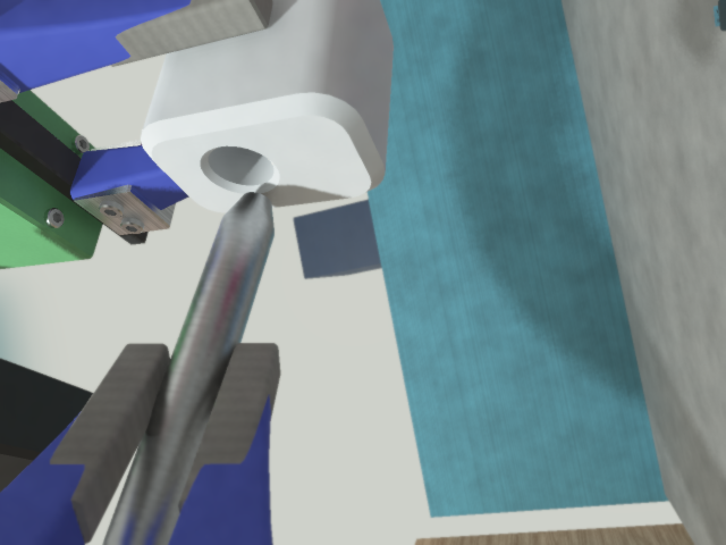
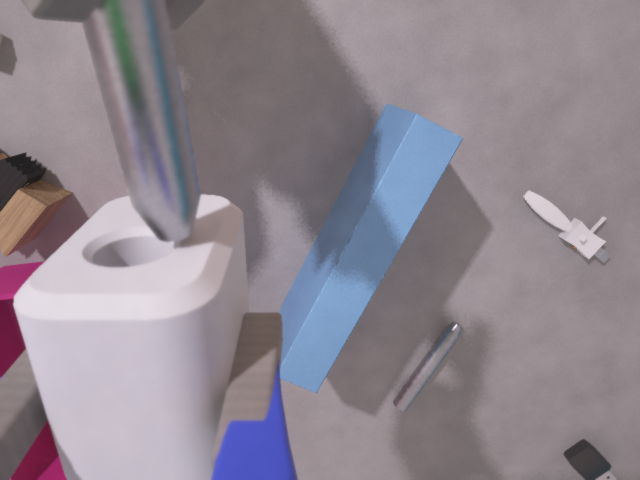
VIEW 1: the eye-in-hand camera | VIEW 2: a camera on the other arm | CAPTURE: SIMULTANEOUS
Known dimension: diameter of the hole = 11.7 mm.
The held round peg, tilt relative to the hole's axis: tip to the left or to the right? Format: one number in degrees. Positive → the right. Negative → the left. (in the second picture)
5

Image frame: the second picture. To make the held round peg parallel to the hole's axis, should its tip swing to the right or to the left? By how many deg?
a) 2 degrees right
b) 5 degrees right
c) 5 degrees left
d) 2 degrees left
c

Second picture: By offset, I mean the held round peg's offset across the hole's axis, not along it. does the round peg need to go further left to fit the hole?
yes

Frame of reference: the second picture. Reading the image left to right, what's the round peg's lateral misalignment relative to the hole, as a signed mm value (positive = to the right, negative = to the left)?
+6.2 mm

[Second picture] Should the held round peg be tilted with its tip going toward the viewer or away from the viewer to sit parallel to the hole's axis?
Toward
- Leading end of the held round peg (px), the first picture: (257, 200)
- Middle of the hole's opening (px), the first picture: (240, 171)
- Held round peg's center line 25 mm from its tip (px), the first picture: (215, 323)
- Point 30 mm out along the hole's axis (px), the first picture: (207, 330)
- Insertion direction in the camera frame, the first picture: [0.08, -0.89, 0.44]
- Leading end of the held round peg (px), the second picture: (174, 232)
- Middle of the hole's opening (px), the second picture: (132, 245)
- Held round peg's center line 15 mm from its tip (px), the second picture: (152, 136)
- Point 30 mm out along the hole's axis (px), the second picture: (95, 28)
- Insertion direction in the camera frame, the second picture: [0.00, 0.90, 0.43]
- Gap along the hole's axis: 2.0 mm
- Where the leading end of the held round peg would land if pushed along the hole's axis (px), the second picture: (176, 244)
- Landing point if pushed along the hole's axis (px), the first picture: (259, 191)

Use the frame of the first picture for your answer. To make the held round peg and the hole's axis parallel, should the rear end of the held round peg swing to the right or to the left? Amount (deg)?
Right, 7 degrees

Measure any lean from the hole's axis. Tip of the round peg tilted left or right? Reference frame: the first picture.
Right
